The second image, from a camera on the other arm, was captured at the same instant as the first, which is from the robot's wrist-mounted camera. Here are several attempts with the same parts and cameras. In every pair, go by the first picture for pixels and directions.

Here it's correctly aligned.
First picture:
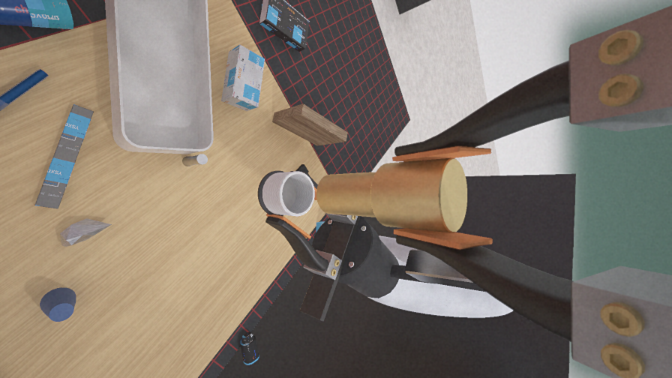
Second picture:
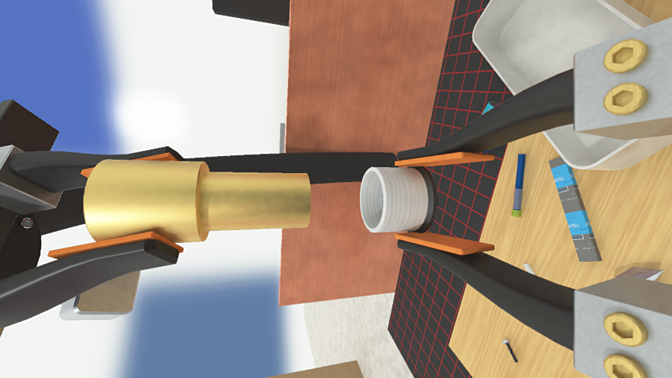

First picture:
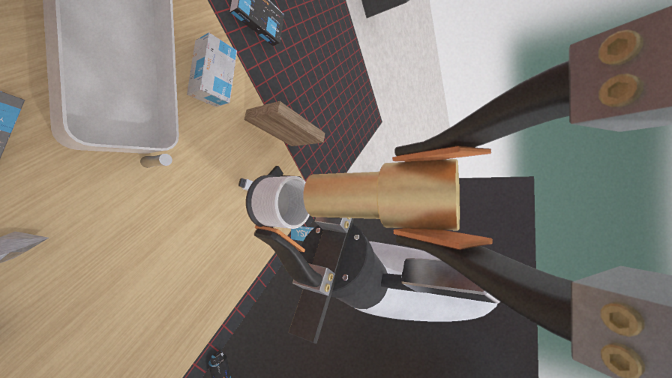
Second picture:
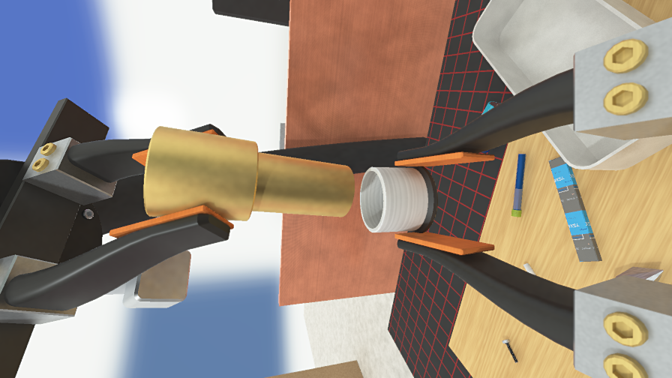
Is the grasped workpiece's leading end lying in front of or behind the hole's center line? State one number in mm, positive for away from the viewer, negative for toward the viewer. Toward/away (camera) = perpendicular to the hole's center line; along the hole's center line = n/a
1.0

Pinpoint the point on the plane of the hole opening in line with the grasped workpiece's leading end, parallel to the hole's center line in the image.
[296, 195]

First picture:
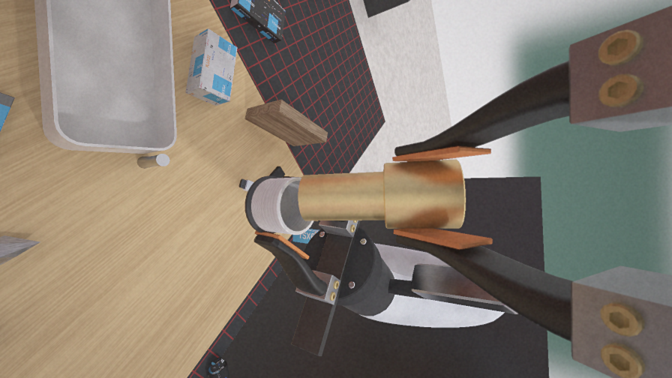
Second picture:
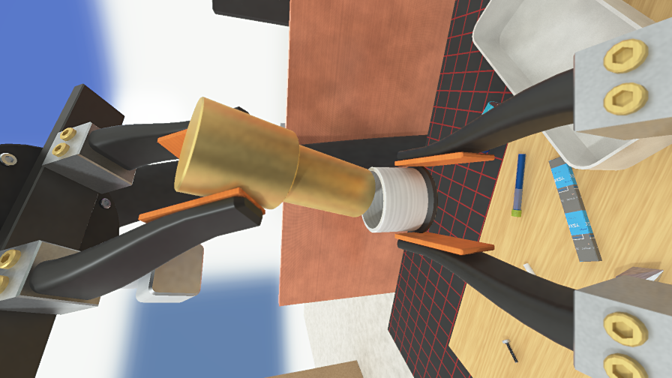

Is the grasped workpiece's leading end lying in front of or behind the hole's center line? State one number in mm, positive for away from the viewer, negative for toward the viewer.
-0.7

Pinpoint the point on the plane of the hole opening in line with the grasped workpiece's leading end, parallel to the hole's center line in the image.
[298, 197]

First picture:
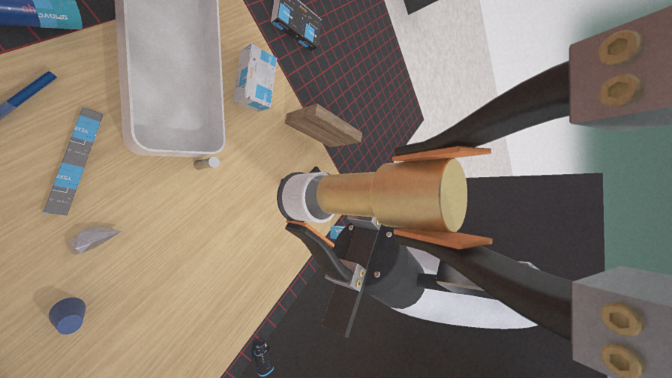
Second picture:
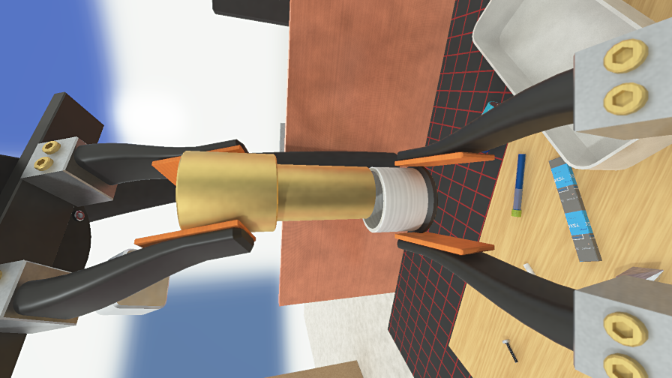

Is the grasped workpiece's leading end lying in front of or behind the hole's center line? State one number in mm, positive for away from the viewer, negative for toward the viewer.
3.0

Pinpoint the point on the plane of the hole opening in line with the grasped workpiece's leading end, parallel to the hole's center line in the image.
[326, 194]

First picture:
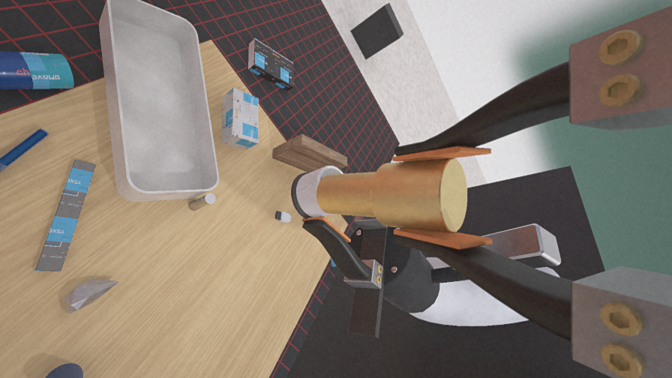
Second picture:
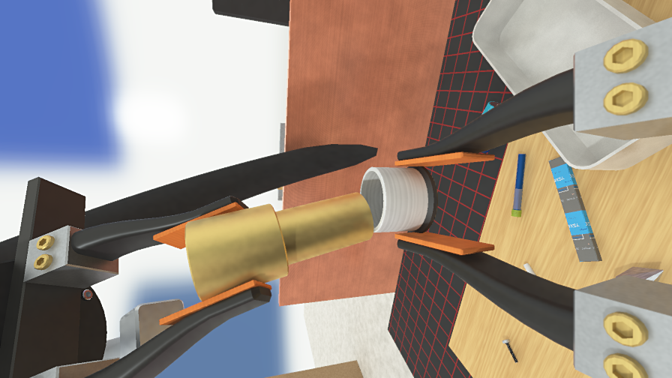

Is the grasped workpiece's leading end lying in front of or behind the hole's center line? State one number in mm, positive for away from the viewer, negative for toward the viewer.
-8.8

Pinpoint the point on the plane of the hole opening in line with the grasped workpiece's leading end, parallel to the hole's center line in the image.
[327, 195]

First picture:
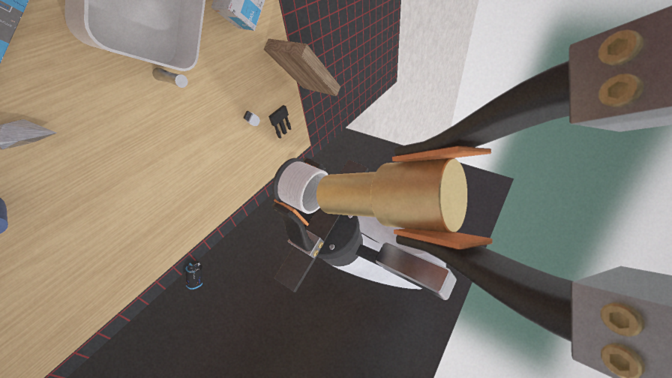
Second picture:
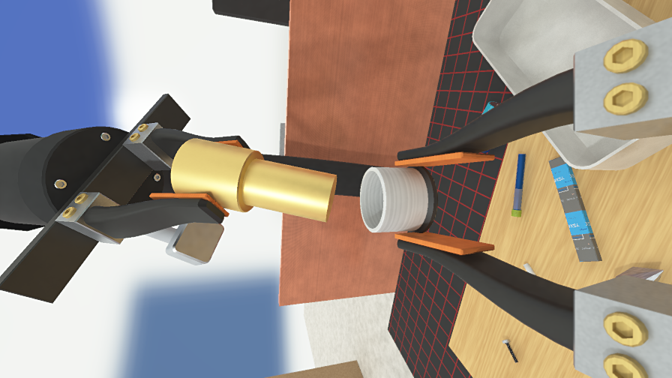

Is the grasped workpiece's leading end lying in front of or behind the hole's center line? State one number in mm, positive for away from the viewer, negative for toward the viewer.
-9.3

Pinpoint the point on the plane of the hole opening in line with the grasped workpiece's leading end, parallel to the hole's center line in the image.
[310, 184]
